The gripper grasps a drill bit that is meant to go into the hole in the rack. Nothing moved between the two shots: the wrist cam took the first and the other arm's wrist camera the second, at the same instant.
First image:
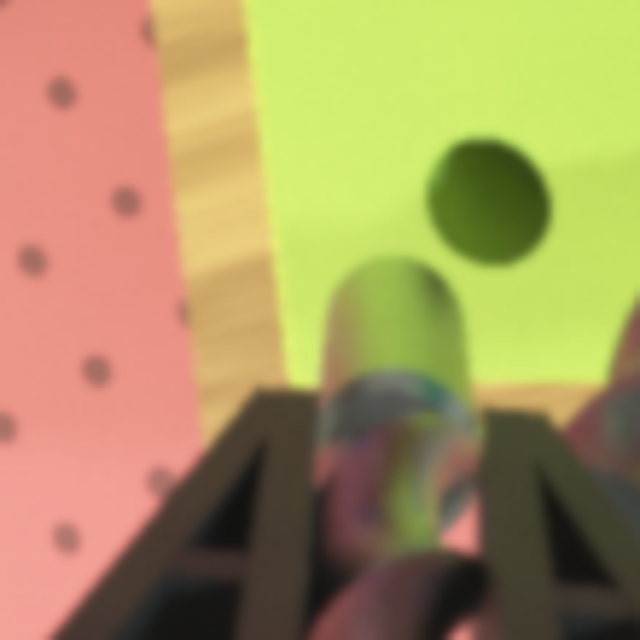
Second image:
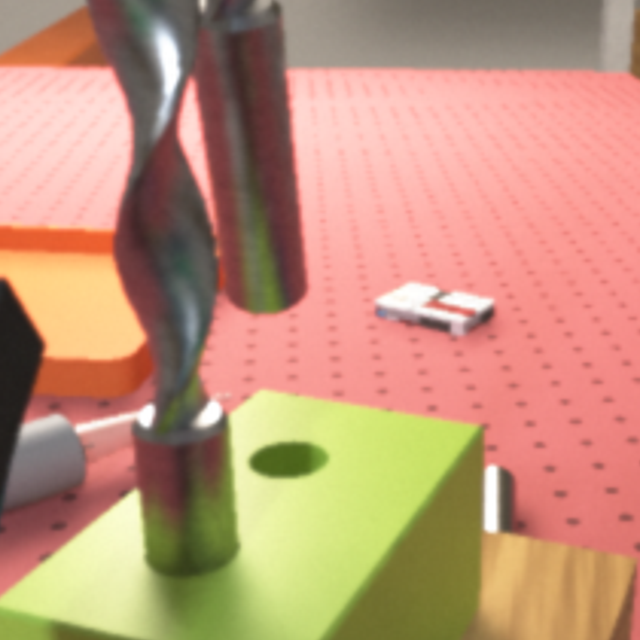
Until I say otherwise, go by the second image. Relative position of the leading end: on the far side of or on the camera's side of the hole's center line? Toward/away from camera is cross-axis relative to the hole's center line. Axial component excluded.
far side

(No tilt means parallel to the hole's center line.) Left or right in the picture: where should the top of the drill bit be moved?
Right

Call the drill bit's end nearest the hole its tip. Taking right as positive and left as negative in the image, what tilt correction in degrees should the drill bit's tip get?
-3.2°

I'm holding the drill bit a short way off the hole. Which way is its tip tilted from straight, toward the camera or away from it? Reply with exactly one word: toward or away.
away

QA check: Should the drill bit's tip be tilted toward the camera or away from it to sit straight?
The tip should be tilted 17.0° toward the camera.

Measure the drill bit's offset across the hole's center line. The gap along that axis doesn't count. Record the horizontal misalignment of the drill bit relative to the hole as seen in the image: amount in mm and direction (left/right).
1 mm left

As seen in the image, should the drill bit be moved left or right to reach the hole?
Right
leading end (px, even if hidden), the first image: [394, 324]
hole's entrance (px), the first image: [488, 201]
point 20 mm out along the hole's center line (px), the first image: [416, 285]
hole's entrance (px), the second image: [288, 459]
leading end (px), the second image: [268, 296]
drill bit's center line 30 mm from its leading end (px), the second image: [237, 53]
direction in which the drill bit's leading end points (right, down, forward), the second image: [-0.04, 0.77, 0.64]
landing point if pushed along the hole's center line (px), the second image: [276, 449]
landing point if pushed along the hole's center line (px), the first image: [468, 237]

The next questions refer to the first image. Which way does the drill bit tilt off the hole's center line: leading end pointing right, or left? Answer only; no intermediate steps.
left

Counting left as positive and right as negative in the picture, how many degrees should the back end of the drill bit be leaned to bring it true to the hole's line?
15.6°
